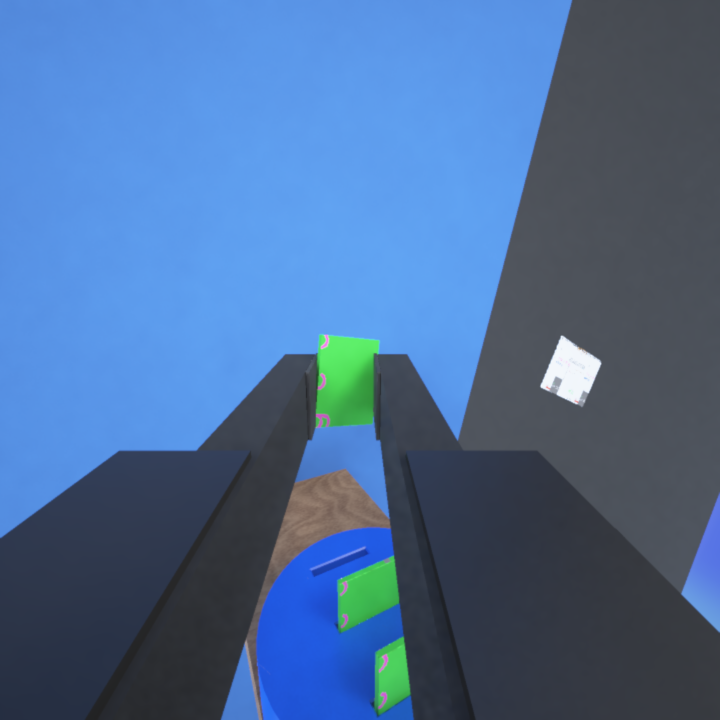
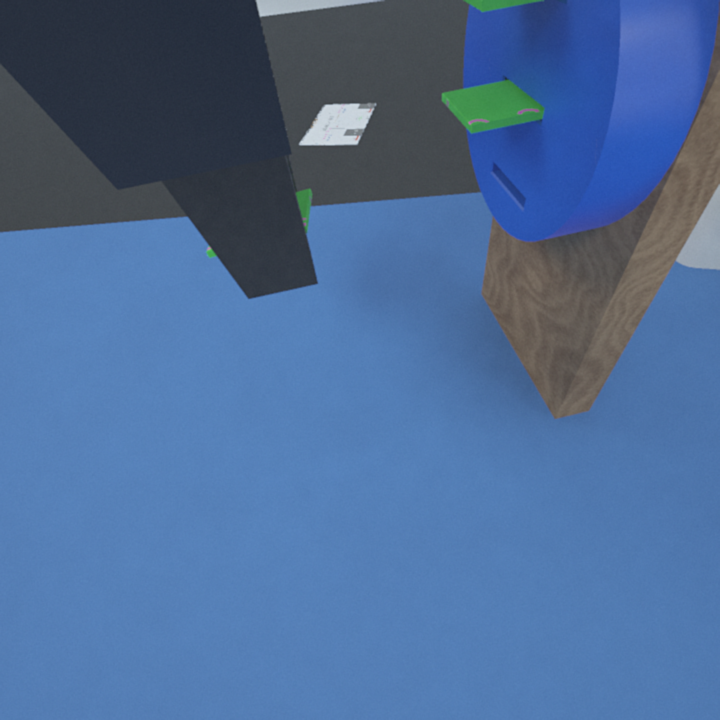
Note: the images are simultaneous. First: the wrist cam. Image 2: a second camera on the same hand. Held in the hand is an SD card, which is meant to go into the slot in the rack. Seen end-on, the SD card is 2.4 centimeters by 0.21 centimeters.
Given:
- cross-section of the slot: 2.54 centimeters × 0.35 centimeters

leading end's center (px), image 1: (343,425)
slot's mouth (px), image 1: (340,561)
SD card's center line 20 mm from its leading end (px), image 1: (348,370)
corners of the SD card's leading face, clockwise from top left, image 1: (312,426), (369,423), (372,424), (314,428)
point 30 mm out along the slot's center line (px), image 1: (339,499)
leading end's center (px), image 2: (309,209)
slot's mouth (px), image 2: (506,184)
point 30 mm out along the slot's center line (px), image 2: (418,203)
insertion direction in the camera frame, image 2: [0.97, -0.22, 0.05]
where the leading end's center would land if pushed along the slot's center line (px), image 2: (510,166)
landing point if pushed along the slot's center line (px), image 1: (345,572)

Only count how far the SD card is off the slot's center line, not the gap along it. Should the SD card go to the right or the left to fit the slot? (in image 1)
It should go to the left.

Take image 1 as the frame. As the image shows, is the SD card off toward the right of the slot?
Yes

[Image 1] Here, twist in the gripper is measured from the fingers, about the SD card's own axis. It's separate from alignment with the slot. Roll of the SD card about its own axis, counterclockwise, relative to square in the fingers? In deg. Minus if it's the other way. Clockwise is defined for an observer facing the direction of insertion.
32

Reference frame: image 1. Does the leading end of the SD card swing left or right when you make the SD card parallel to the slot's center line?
right

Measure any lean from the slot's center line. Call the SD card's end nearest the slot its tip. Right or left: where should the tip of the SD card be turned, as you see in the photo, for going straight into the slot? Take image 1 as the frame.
right

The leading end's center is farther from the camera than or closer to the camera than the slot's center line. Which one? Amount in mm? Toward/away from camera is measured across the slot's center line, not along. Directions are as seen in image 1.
6.0 mm closer

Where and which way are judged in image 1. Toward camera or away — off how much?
6.0 mm toward the camera.

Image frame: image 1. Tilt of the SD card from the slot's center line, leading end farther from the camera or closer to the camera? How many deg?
12° closer

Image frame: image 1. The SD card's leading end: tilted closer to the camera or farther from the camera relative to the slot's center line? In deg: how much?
12° closer

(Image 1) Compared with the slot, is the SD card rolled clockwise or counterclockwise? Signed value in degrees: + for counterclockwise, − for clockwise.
4
